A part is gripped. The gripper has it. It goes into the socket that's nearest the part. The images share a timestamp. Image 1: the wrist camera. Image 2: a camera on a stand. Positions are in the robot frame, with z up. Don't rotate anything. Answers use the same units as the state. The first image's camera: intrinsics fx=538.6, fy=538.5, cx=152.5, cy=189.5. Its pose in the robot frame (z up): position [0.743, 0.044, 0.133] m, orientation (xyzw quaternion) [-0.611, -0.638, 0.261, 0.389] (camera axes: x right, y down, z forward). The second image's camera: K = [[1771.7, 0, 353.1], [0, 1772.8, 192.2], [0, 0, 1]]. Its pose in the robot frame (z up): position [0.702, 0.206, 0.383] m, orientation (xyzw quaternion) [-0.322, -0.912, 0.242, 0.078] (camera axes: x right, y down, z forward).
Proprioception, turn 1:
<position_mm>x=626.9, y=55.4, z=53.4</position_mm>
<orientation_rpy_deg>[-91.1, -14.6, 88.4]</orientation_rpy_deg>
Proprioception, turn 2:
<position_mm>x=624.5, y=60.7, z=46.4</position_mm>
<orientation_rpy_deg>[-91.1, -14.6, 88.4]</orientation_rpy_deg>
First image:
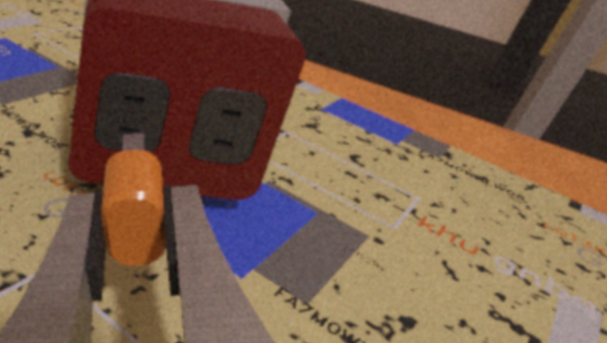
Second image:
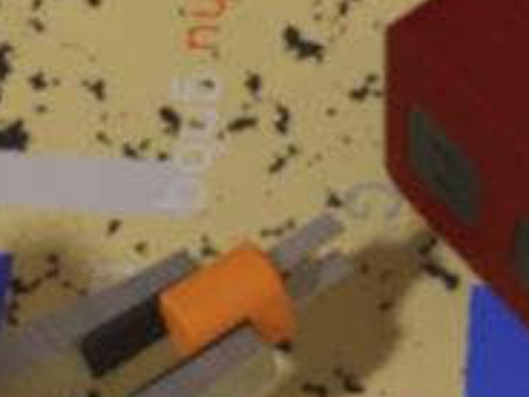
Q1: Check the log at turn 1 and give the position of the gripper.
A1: x=626.9, y=55.4, z=53.4

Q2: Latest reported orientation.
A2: [-91.1, -14.6, 88.4]

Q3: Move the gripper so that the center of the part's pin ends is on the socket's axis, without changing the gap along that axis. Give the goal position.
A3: x=624.5, y=60.1, z=44.8
